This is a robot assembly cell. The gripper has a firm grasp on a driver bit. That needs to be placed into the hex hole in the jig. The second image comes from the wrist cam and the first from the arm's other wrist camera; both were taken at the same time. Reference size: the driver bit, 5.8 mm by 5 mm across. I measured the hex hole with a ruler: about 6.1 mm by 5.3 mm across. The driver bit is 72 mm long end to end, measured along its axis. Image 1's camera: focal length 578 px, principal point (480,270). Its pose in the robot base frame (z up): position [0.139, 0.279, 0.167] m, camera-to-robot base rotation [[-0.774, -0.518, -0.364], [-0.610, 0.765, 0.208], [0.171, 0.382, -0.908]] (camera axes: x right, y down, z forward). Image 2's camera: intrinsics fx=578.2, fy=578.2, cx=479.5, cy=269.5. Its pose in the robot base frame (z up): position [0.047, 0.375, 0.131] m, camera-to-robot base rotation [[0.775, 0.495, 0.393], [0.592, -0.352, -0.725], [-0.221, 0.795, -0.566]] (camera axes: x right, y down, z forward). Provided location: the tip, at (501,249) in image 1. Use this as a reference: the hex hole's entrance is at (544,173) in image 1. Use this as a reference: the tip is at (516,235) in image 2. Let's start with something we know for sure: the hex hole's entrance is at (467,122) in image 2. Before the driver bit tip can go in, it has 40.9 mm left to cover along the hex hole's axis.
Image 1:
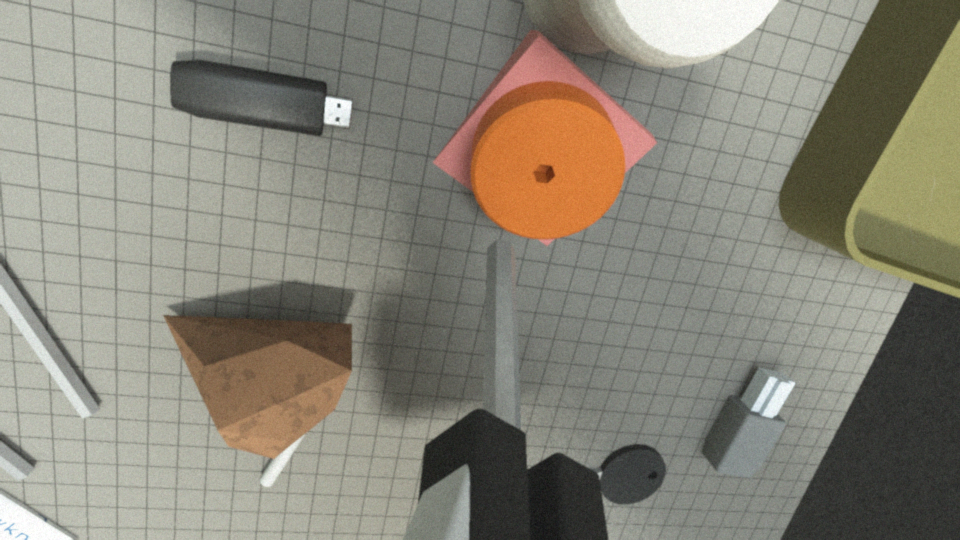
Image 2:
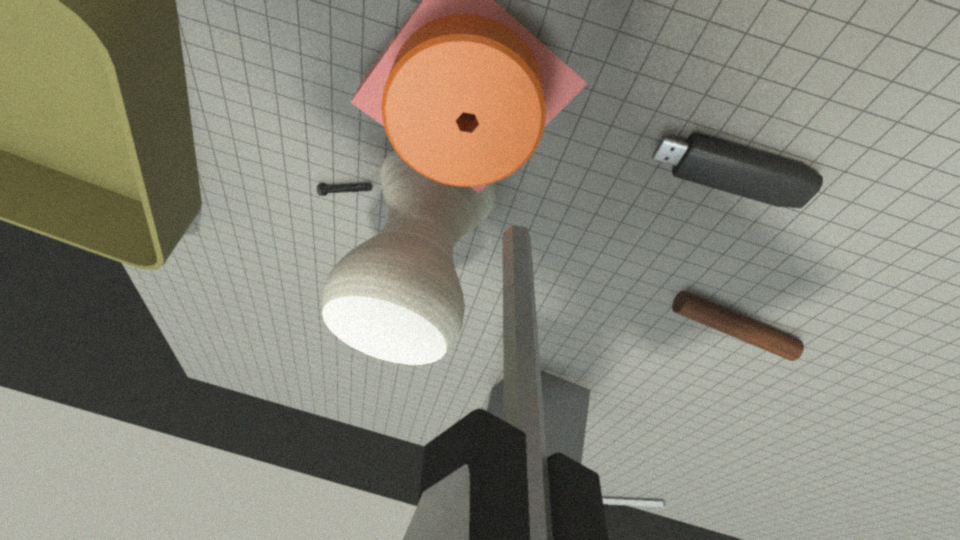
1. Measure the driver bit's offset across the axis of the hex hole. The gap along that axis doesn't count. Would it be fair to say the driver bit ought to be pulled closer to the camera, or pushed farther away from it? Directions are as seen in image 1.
pushed

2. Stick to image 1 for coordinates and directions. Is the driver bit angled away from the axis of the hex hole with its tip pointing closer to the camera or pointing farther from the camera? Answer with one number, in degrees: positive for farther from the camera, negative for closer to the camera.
-2.7

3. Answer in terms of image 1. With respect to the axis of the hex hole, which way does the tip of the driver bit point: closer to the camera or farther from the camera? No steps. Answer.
closer
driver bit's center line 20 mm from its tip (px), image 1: (501,316)
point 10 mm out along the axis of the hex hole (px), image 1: (547,191)
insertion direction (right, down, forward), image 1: [0.01, -0.59, 0.81]
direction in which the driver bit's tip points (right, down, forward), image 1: [0.03, -0.62, 0.78]
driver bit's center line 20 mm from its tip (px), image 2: (519,301)
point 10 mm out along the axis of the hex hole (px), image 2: (464,142)
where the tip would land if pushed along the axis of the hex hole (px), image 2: (515,135)
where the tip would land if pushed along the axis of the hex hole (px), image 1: (498,162)
